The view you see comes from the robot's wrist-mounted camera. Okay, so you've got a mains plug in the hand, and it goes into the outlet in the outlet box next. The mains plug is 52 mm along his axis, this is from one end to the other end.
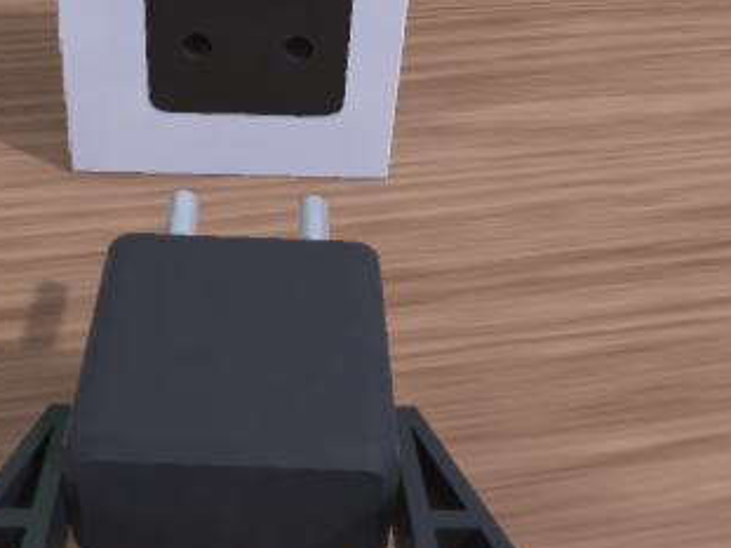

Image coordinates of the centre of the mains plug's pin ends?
[248, 202]
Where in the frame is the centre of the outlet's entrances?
[247, 48]
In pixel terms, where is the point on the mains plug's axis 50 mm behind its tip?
[230, 506]
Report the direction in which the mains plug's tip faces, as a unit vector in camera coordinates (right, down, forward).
[0.02, -0.57, 0.82]
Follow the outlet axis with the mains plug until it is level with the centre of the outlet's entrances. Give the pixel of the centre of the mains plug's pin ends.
[252, 50]
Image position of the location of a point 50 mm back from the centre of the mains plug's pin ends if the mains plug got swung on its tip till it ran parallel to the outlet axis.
[241, 496]
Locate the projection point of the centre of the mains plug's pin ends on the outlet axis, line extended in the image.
[242, 199]
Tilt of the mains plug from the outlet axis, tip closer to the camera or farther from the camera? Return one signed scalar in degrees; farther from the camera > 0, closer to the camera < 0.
-2
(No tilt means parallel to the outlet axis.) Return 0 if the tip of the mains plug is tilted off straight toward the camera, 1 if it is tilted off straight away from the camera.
0
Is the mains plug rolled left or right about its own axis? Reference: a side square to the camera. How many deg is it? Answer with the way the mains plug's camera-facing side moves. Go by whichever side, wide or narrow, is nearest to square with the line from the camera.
left, 2°
